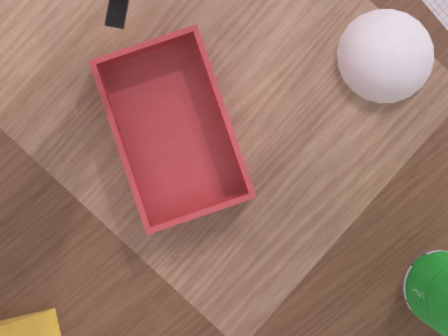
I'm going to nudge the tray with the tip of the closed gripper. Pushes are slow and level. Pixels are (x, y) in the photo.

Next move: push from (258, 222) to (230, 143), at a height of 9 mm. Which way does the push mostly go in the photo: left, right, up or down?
up

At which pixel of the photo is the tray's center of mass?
(171, 128)

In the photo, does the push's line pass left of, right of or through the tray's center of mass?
Right of it

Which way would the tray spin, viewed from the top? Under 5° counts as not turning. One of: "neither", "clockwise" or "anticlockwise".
anticlockwise
